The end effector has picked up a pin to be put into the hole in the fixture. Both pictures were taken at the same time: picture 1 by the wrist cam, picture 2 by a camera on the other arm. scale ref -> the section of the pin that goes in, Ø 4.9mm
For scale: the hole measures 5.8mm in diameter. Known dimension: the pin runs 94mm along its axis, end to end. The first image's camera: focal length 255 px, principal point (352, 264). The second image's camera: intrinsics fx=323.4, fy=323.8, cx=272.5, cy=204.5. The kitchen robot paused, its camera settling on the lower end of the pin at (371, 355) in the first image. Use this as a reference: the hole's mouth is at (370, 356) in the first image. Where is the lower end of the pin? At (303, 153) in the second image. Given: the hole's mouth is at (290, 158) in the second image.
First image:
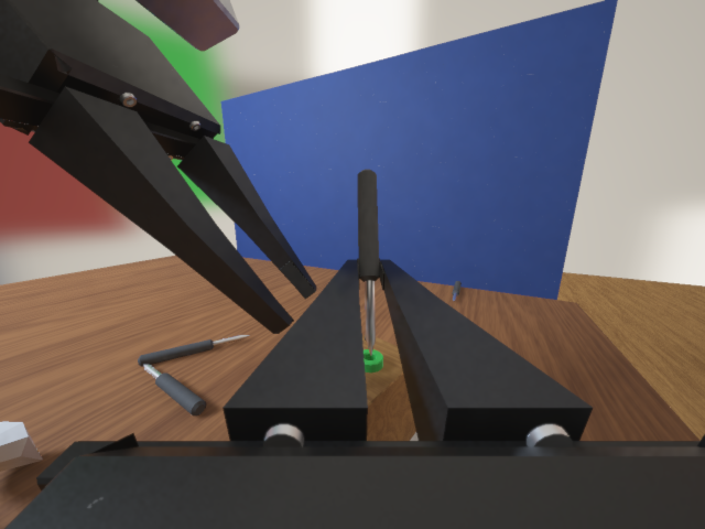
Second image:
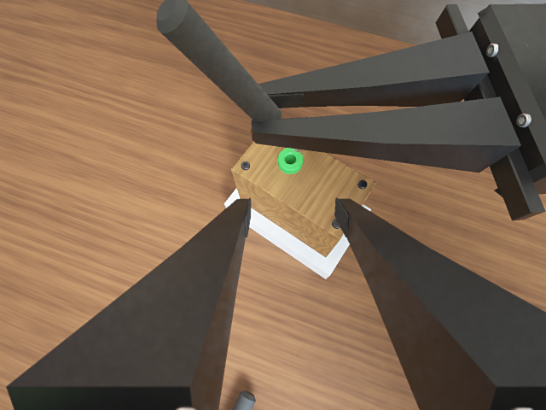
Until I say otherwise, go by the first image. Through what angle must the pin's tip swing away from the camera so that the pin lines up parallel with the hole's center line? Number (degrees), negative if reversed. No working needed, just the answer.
25.9
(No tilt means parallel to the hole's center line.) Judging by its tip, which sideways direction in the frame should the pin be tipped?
Left
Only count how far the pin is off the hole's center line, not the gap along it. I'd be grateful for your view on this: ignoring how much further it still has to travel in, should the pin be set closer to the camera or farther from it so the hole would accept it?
farther
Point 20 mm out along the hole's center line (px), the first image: (370, 318)
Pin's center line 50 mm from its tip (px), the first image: (368, 250)
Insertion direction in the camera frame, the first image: [0.00, 0.97, 0.24]
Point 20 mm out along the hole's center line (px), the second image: (292, 137)
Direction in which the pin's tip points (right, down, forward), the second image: [0.44, 0.24, 0.86]
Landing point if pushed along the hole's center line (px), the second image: (302, 157)
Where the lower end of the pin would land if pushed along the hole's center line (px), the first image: (370, 363)
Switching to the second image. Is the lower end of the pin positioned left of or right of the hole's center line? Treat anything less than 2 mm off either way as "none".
Right
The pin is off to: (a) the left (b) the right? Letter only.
b
